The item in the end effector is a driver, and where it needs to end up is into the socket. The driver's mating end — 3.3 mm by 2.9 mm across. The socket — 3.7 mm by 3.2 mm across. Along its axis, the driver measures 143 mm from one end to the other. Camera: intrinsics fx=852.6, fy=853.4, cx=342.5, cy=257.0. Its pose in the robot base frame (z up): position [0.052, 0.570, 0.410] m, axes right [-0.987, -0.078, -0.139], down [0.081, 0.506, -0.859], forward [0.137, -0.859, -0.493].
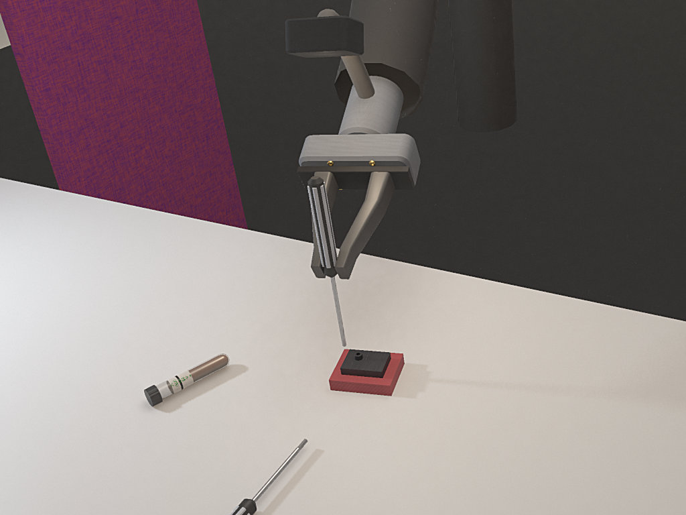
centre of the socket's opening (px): (358, 354)
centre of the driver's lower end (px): (344, 345)
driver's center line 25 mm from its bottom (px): (339, 318)
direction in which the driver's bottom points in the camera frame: [0.14, 0.86, 0.49]
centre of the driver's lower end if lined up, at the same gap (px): (356, 346)
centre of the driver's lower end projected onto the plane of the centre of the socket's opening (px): (345, 353)
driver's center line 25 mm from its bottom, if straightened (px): (339, 318)
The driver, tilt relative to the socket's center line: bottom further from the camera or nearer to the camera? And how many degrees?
nearer, 0.1°
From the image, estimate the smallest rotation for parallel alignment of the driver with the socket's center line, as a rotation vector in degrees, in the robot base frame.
[0, 0, 0]
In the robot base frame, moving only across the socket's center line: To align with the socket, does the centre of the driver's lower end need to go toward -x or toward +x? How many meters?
-x, 0.0098 m
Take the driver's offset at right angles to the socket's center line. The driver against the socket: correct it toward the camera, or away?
toward the camera
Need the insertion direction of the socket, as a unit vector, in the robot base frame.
[0.00, 0.00, -1.00]
